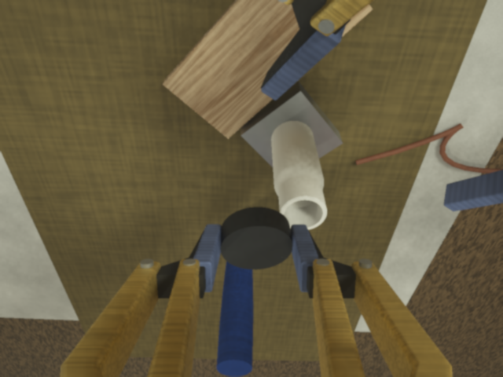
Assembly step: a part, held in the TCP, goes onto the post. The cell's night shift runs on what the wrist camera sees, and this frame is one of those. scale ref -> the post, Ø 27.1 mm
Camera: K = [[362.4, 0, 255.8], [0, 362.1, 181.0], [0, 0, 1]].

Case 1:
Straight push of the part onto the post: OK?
No. Swing the part's back end 2° left and 6° to the near side, pivoting on its leading end. Move the part 25 mm right and 23 mm to the far side. Then push it straight on.

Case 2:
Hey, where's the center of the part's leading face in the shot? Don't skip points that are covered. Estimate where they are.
(255, 229)

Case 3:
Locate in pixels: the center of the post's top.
(303, 214)

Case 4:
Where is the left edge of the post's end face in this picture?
(280, 216)

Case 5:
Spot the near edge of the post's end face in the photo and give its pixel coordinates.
(303, 197)

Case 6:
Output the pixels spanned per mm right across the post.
1.7

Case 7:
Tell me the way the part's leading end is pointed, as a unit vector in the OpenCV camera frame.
[-0.05, -0.69, 0.73]

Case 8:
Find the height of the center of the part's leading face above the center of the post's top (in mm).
32 mm

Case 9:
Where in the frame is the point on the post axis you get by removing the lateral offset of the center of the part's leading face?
(310, 258)

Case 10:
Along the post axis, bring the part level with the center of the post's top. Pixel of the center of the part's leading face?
(255, 187)
